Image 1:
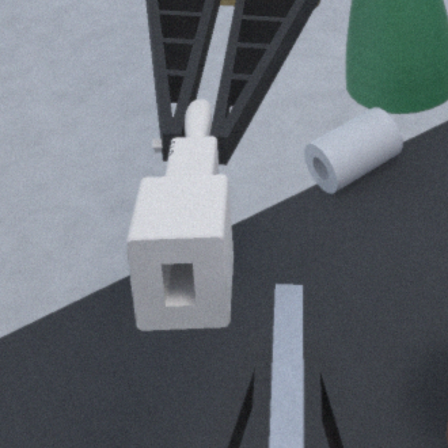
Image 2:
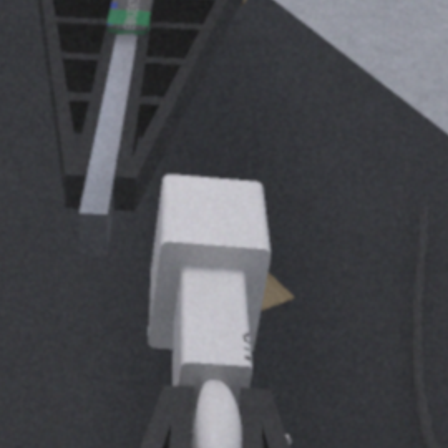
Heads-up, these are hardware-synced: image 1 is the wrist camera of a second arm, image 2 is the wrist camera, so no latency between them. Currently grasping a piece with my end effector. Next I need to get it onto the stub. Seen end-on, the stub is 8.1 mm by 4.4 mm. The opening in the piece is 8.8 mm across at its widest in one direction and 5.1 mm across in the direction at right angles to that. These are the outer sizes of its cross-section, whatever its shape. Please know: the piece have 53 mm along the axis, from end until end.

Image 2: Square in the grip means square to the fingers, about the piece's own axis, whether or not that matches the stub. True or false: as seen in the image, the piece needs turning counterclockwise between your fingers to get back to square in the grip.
True
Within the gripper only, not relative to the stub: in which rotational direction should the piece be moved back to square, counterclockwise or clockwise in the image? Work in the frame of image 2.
Counterclockwise
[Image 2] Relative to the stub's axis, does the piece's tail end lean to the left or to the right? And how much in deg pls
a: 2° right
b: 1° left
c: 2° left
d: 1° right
a
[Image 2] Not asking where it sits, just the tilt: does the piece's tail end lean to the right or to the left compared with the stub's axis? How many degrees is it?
2° right
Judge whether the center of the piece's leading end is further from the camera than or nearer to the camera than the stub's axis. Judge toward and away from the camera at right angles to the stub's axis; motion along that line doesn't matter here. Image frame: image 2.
Nearer
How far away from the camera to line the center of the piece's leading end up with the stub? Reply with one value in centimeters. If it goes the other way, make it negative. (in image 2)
0.4
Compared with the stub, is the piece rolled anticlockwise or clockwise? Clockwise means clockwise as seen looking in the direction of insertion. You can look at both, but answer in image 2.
Clockwise
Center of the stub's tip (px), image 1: (288, 304)
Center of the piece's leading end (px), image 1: (178, 284)
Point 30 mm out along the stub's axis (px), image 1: (289, 190)
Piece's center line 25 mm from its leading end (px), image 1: (192, 190)
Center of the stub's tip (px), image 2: (93, 234)
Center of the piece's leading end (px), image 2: (206, 227)
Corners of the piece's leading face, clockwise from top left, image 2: (163, 172), (263, 181), (246, 279), (150, 272)
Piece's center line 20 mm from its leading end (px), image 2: (209, 319)
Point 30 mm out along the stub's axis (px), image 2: (66, 381)
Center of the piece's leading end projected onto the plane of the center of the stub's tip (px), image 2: (206, 226)
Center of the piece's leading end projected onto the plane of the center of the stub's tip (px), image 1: (178, 286)
